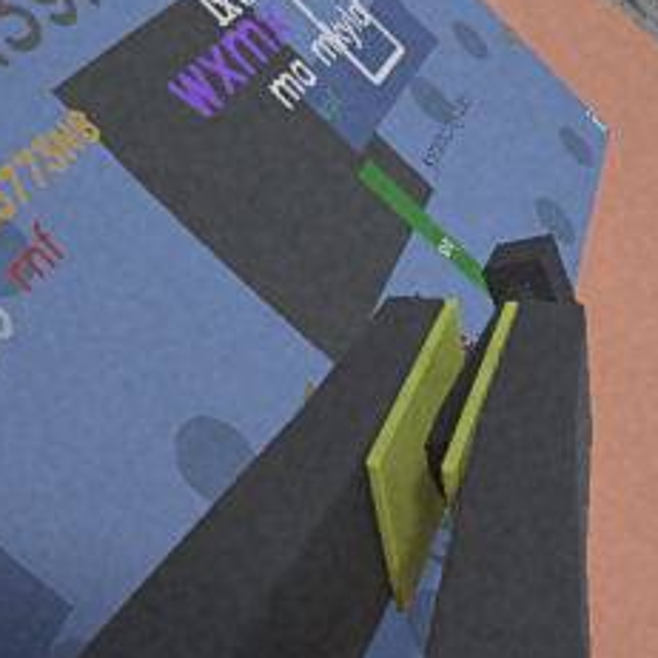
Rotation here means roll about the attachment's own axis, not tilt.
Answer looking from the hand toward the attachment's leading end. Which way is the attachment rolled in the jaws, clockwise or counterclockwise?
counterclockwise
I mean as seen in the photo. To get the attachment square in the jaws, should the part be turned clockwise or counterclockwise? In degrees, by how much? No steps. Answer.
15° clockwise
